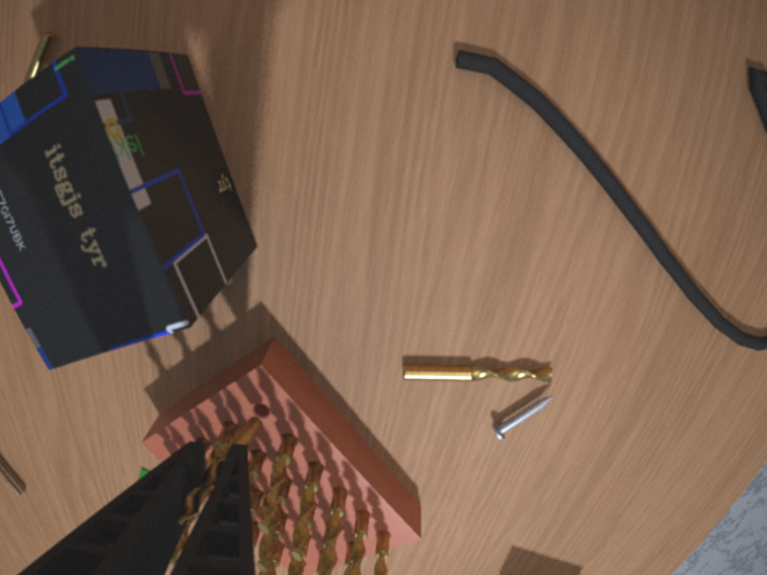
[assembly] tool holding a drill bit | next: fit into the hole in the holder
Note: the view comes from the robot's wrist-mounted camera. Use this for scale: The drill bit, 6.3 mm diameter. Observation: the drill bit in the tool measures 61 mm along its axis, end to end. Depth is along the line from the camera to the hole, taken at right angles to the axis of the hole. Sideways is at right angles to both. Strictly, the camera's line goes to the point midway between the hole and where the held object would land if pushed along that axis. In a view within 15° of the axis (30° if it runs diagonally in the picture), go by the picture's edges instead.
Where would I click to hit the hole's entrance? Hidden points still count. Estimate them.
[260, 410]
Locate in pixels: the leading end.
[256, 422]
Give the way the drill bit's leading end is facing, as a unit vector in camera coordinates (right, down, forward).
[0.29, -0.48, 0.83]
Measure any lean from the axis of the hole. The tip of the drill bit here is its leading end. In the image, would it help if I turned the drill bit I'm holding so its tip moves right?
No
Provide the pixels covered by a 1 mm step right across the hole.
2.6
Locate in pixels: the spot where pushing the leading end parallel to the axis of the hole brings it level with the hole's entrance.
[260, 411]
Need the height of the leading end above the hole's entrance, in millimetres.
7.2 mm
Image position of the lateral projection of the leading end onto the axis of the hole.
[256, 422]
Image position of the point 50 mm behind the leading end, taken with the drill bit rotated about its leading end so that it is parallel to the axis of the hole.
[217, 524]
